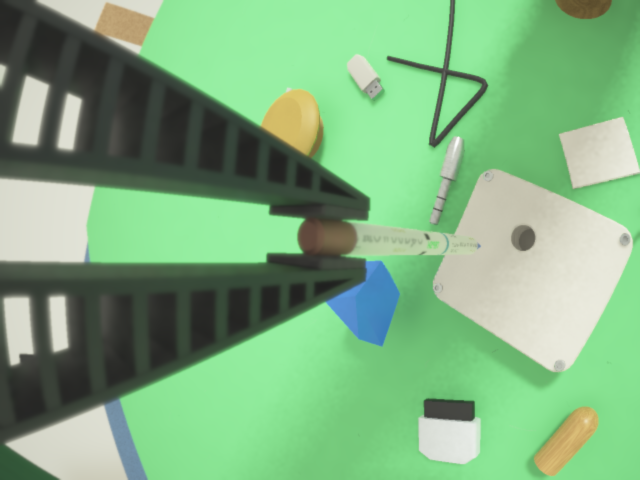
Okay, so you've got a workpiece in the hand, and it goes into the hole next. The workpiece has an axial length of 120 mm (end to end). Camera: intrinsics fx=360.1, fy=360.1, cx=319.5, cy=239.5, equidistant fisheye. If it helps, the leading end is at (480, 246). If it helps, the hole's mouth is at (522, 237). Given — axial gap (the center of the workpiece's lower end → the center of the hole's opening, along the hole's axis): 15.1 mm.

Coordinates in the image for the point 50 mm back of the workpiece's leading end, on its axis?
(442, 243)

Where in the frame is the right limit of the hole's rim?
(535, 236)

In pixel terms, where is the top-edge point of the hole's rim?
(521, 224)

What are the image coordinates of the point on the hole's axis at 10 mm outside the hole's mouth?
(518, 236)

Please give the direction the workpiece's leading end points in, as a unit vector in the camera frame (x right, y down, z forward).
[0.67, 0.03, 0.74]

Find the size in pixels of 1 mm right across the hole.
1.9

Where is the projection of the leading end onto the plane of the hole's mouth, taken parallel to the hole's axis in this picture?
(489, 248)

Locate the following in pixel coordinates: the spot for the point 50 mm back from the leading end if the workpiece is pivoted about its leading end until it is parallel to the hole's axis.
(437, 237)

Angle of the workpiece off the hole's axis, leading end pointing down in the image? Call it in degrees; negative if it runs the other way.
-3

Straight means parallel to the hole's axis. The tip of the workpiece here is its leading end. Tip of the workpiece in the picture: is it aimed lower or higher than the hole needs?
higher

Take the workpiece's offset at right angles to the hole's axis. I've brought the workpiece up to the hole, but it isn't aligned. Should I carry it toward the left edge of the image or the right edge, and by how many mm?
The right edge, 18.6 mm

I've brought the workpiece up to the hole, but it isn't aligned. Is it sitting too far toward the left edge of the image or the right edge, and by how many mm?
The left edge, 18.6 mm

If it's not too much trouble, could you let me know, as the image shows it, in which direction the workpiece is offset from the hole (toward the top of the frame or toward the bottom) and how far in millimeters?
Toward the bottom of the frame, 3.9 mm

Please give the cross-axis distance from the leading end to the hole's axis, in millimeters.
19.0 mm
